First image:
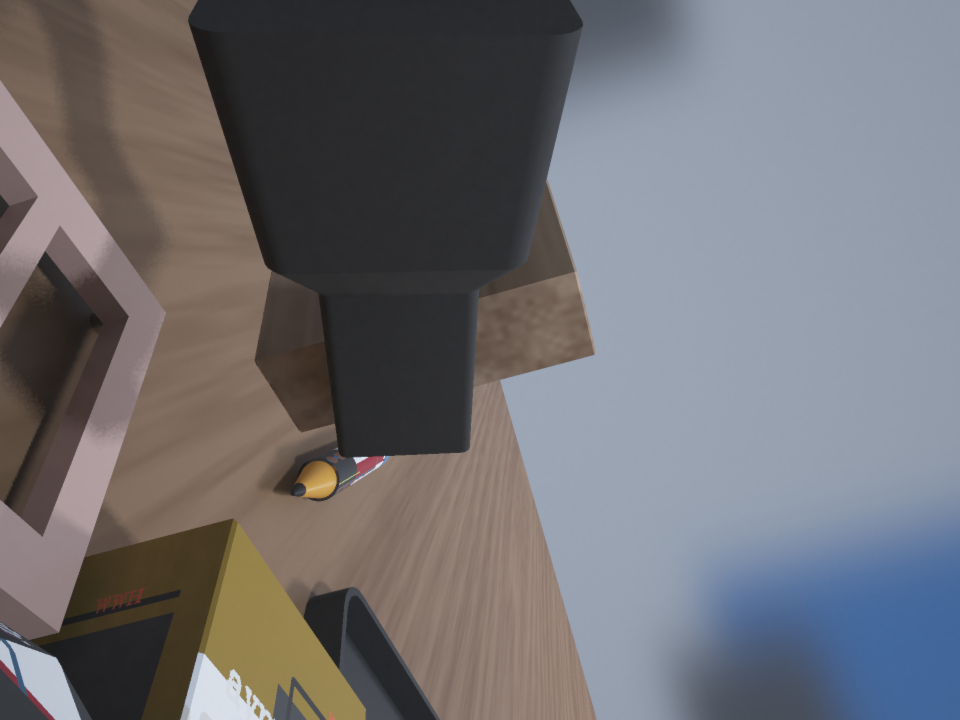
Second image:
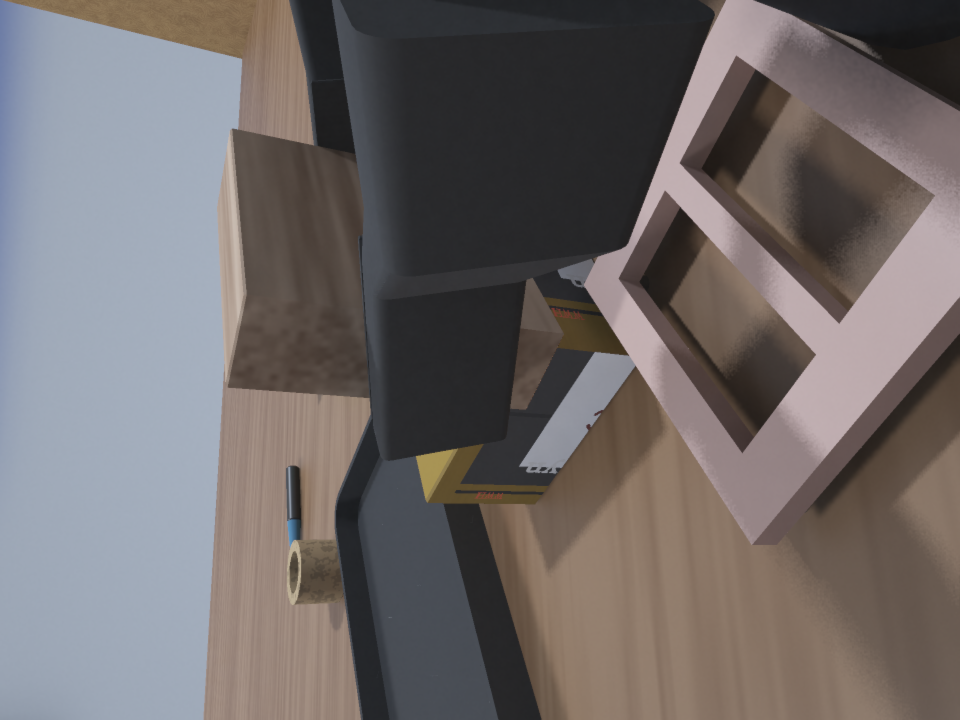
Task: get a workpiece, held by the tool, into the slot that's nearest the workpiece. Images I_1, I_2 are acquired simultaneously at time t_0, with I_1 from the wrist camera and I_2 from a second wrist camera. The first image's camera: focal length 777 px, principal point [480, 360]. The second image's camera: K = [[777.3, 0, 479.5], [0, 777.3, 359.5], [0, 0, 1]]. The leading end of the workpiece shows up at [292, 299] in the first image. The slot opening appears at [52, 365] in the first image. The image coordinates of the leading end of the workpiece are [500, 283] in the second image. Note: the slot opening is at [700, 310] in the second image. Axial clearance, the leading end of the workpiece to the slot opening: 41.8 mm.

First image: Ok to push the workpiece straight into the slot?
Yes. It's lined up and straight, so push it straight in.
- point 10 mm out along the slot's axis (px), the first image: [107, 349]
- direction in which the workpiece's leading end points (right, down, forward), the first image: [-0.96, 0.26, 0.11]
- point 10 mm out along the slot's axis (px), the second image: [657, 303]
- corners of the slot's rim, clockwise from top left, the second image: [665, 190], [816, 354], [742, 453], [618, 278]
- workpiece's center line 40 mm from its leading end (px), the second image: [252, 246]
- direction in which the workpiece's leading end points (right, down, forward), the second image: [0.90, 0.09, 0.42]
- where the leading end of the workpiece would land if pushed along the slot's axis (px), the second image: [698, 312]
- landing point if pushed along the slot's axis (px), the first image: [54, 368]

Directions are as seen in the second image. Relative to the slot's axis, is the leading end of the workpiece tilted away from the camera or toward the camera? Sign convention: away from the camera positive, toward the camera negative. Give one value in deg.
0
